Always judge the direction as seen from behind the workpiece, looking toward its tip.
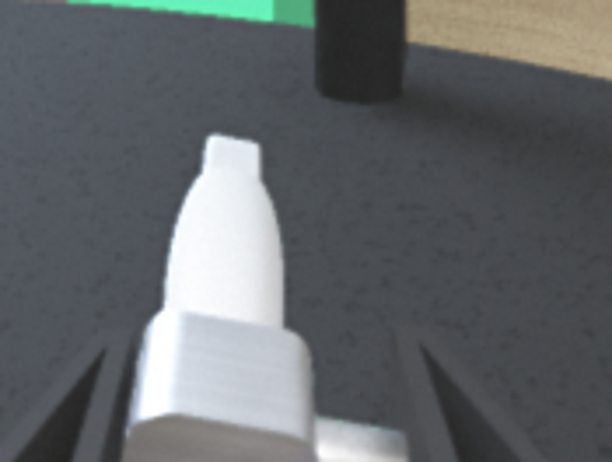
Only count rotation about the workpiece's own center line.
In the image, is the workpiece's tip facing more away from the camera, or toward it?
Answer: Away
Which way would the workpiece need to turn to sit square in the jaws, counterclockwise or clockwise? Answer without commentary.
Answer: Counterclockwise
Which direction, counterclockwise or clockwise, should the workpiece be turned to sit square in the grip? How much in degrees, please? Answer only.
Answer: Counterclockwise, 14 deg
